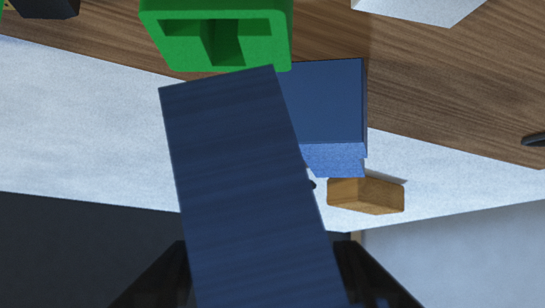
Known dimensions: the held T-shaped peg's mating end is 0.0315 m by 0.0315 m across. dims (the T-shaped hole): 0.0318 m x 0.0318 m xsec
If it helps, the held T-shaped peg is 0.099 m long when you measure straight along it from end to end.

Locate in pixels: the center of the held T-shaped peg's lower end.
[220, 106]

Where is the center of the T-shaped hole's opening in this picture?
[221, 44]

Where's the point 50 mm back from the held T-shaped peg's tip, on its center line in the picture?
[260, 268]

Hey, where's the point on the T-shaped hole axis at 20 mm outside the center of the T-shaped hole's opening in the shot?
[217, 106]

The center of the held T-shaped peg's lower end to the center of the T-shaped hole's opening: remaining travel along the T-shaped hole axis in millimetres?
20.4 mm

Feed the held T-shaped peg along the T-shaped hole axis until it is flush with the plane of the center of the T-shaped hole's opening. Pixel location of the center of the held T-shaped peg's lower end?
[225, 43]

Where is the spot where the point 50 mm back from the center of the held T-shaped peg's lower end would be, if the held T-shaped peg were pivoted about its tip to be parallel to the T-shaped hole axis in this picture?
[209, 282]

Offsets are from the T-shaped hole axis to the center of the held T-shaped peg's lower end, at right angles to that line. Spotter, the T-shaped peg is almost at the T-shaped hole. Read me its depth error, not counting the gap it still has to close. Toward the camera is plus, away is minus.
+1.1 mm

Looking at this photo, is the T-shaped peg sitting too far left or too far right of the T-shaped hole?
It's sitting too far right.

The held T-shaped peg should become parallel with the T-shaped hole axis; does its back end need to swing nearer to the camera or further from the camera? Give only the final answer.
Further

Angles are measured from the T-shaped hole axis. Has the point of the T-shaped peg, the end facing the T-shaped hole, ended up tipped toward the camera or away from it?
Away from it

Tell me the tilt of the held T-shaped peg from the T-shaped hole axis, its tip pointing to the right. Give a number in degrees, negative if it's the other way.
-14

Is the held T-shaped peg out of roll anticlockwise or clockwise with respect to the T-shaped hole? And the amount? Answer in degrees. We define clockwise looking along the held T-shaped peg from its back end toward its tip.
Clockwise, 5°

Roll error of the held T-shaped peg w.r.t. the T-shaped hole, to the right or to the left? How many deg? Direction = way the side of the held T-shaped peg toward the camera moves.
Right, 5°
